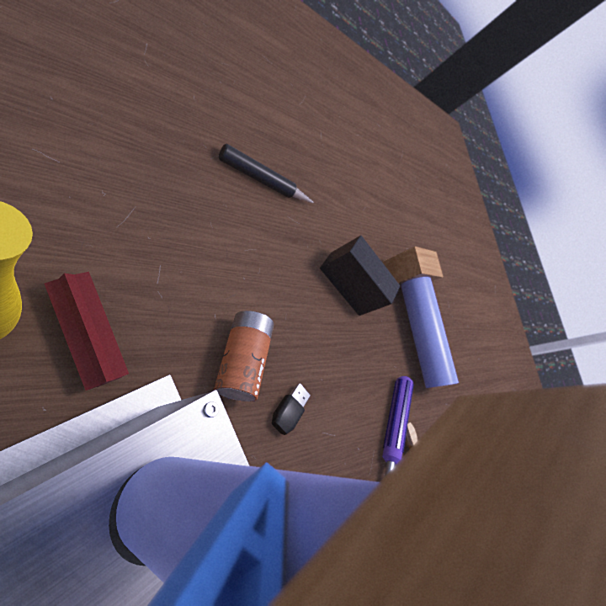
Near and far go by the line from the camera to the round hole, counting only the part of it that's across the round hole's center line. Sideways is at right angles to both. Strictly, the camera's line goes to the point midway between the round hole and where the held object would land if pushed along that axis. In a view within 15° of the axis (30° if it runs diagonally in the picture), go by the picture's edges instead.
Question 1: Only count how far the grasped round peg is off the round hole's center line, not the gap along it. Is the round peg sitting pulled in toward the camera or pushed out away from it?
Pushed out away from the camera, 0.6 mm.
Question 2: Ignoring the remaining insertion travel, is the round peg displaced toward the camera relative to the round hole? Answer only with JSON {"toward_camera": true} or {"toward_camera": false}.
{"toward_camera": false}
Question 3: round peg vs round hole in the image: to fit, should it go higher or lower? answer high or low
low
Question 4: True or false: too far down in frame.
False
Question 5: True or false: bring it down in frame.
True
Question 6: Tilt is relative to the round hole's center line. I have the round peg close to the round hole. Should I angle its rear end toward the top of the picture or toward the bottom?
Top
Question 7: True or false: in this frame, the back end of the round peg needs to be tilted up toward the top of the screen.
True
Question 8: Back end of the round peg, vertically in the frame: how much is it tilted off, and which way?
3°, down
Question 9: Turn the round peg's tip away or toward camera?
toward
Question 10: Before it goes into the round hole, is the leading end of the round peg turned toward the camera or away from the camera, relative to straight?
away
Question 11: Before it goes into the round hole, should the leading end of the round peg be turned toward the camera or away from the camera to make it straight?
toward
